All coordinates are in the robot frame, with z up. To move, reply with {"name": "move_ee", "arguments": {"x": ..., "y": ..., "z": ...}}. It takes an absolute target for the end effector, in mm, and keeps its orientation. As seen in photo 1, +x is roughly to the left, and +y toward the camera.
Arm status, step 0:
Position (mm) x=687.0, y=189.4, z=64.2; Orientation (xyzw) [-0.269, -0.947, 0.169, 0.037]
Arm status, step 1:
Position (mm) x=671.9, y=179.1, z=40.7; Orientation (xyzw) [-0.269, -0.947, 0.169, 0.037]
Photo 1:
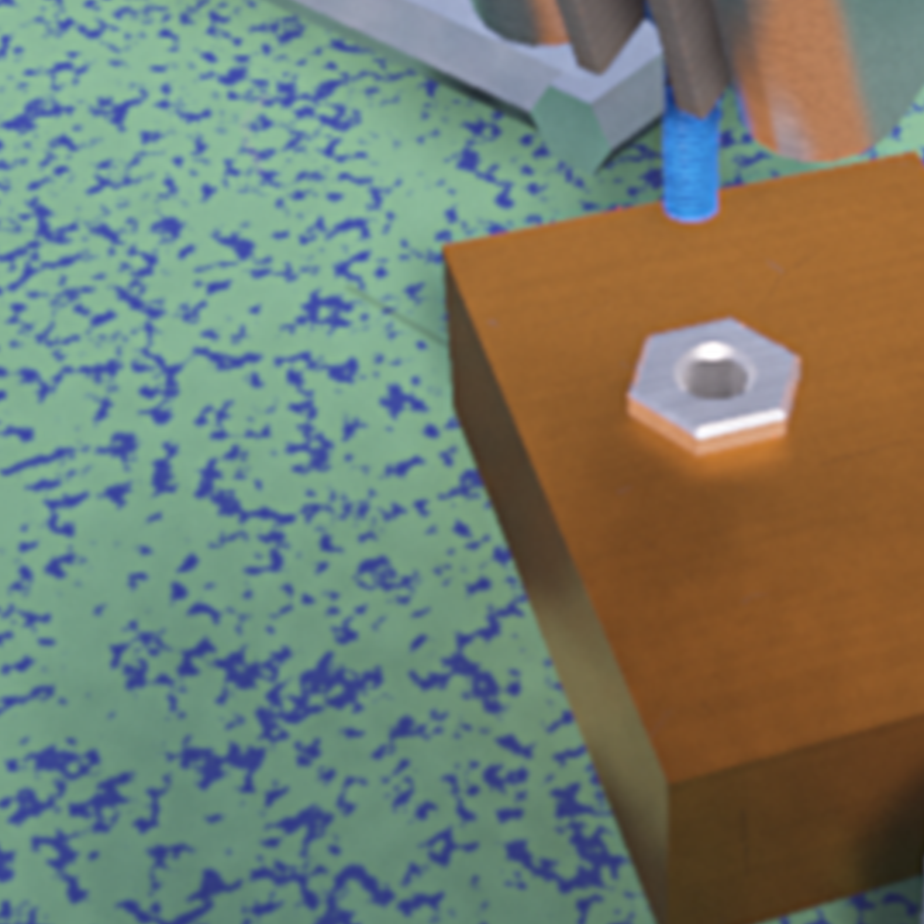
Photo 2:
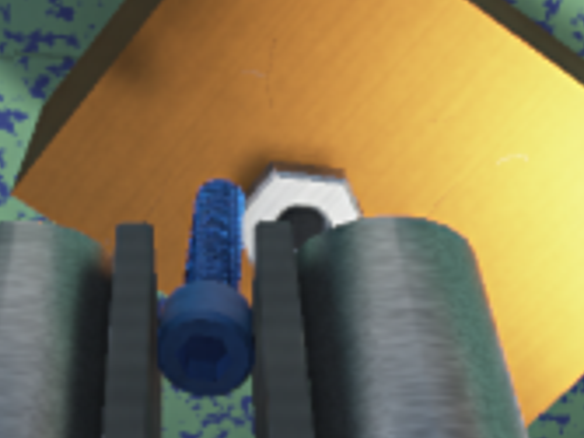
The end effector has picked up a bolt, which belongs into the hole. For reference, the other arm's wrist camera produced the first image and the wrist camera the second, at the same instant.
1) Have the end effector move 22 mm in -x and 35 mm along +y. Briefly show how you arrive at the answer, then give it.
Now at x=671.9, y=179.1, z=40.7
Move by x=-22.0, y=35.0, z=0.0
x: 671.9 - 22.0 = 649.9
y: 179.1 + 35.0 = 214.1
z: 40.7 + 0.0 = 40.7
Final answer: {"name": "move_ee", "arguments": {"x": 649.9, "y": 214.1, "z": 40.7}}

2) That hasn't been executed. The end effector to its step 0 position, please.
{"name": "move_ee", "arguments": {"x": 687.0, "y": 189.4, "z": 64.2}}
